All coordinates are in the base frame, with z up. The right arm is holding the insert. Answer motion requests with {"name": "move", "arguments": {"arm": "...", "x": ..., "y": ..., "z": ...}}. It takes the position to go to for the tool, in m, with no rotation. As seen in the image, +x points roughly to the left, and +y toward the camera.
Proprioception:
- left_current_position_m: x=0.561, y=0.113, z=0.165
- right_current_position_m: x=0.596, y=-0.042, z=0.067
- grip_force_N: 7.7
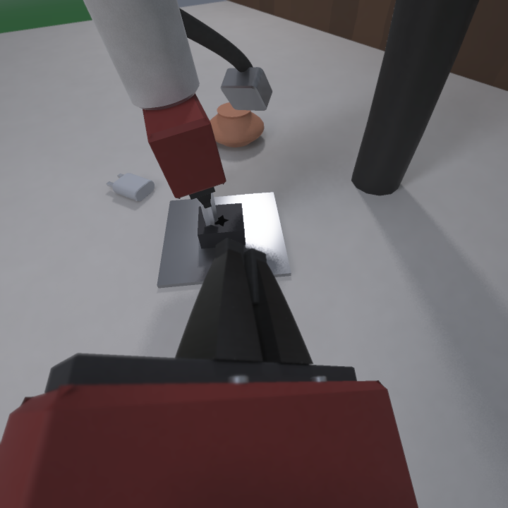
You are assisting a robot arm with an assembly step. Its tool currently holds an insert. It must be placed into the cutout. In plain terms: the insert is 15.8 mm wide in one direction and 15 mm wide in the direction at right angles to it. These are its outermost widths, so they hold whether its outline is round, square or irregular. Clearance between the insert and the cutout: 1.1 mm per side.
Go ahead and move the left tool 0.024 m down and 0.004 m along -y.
{"name": "move", "arguments": {"arm": "left", "x": 0.561, "y": 0.109, "z": 0.141}}
